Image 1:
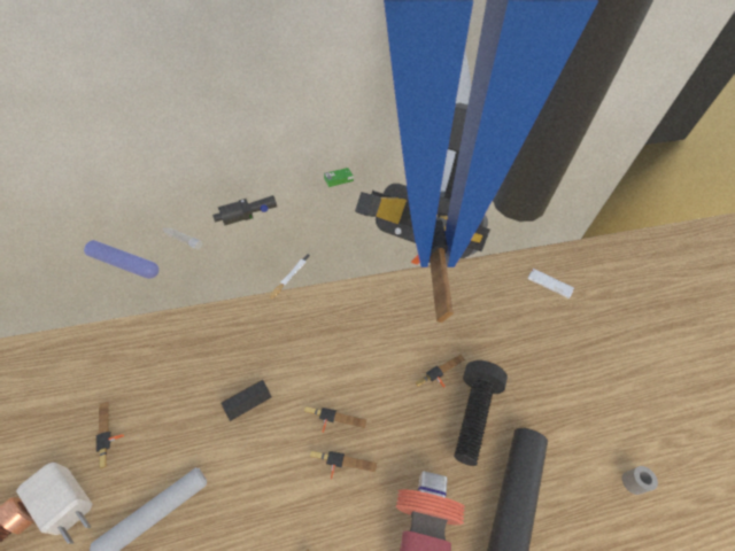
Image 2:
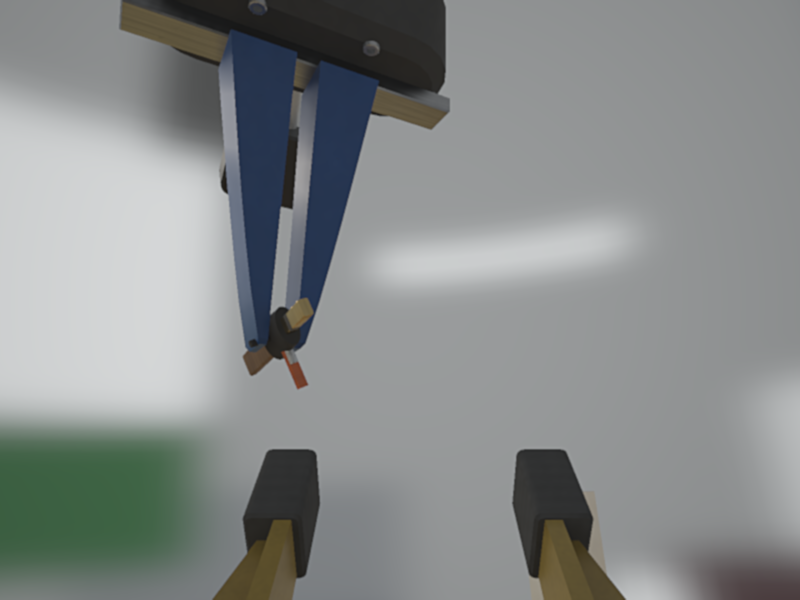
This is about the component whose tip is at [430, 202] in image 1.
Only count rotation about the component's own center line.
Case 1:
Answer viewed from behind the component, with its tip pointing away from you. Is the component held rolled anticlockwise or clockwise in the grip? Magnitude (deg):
clockwise, 27°
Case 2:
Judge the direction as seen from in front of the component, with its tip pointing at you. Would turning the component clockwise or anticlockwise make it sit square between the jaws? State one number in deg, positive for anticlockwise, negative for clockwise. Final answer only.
-27
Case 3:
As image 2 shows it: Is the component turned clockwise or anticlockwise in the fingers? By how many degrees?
anticlockwise, 27°
